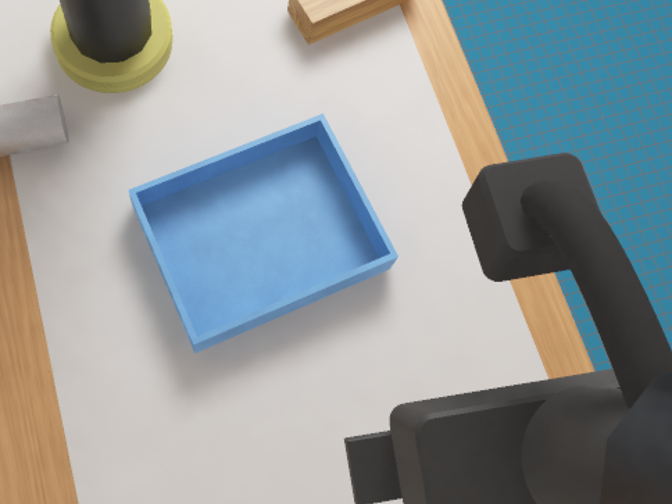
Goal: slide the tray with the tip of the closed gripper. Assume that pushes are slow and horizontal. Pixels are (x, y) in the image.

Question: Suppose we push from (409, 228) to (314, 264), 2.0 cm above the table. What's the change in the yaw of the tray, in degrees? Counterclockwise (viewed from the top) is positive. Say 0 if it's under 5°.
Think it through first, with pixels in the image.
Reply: In the image, it goes mostly left.
The center of mass is at (260, 232). Projected to the push's height, it's at (261, 227).
The push's line passes below the center of mass.
Pushing left, below the center of mass, turns it clockwise.
Answer: -21
